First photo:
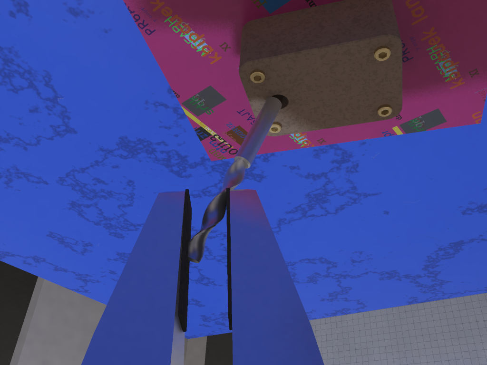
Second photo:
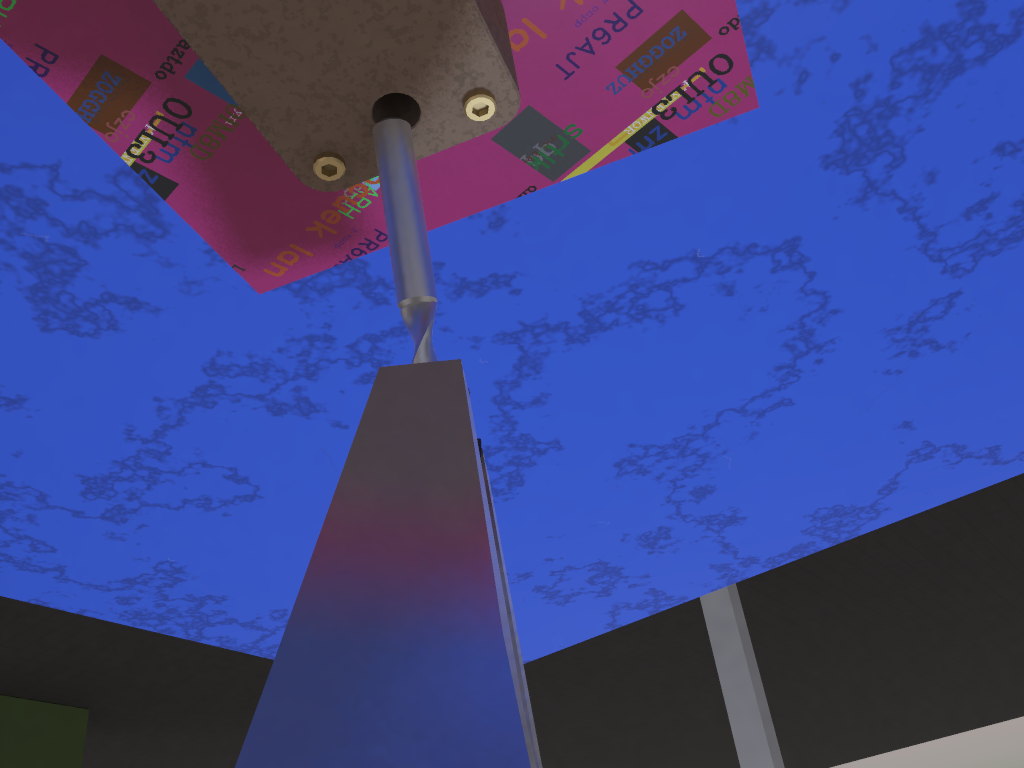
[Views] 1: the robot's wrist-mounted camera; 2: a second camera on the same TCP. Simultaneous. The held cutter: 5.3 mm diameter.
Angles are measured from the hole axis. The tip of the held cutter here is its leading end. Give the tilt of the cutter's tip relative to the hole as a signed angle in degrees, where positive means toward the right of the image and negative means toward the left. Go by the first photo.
+21°
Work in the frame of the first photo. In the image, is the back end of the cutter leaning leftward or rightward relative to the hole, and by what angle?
Leftward, 21°
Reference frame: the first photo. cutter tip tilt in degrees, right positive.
21
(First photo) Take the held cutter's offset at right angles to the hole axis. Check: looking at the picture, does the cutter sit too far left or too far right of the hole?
Too far left
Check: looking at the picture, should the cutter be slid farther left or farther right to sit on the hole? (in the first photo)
Farther right
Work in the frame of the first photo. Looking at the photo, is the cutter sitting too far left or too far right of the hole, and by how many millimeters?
Too far left, 1.1 mm
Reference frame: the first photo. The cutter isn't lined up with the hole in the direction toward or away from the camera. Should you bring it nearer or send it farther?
Farther
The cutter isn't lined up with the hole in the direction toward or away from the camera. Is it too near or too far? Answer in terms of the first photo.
Too near
